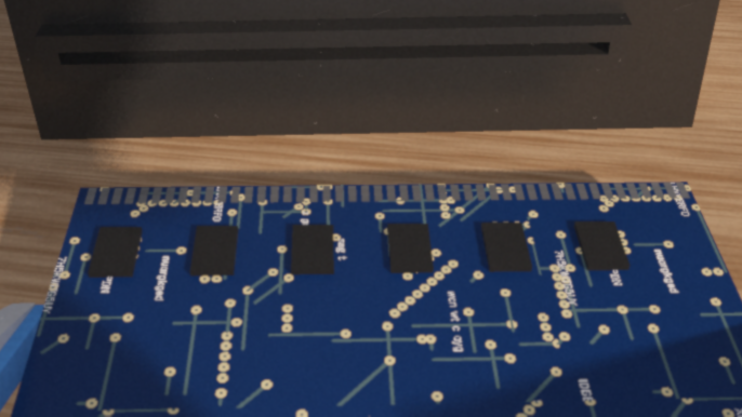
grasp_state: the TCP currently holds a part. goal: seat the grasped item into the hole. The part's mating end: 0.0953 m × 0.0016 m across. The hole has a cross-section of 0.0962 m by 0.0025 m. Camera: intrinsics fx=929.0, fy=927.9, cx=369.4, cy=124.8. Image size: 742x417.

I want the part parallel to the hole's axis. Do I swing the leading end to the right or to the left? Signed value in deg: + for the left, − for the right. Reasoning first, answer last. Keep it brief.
Leading end at (388, 187)
30 mm back along its center line: (400, 339)
If it were straight, that would be at (393, 329)
The difference has a component of 7.2 px to the right
At about 7.6 px/mm, that's 7.2 / 7.6 = 0.9 mm
Its tail end leans asin(0.9 / 30) = 2° that way, so its leading end points to the left
=> -2
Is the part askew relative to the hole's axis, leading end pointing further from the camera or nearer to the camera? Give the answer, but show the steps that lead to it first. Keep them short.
If it were straight, the part would be seen about 38° from end-on
It's seen about 42° from end-on
Its tail end leans 42 - 38 = 4° further from the camera, so its leading end points nearer to the camera
=> nearer
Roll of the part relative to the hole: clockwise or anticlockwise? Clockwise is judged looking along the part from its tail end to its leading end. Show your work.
Across its leading end, its midline runs from (97, 190) to (670, 184)
Matched to the hole, that would run from (99, 198) to (673, 176)
So it's rolled about 2° clockwise
=> clockwise
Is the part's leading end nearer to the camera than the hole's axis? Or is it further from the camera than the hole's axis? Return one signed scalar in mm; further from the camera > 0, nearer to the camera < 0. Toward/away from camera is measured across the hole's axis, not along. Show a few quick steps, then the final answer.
Leading end at (388, 187), hole at (334, 53)
Gap along the axis ≈ 26.1 mm
Pushed straight in, it lands at (384, 97)
Its miss has a component of 44.2 px further from the camera
Scale that way ≈ 4.8 px/mm
Offset = 44.2 / 4.8 = 9.2 mm
=> 9.2
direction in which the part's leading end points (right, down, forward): [-0.04, -0.62, 0.78]
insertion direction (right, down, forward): [-0.01, -0.57, 0.82]
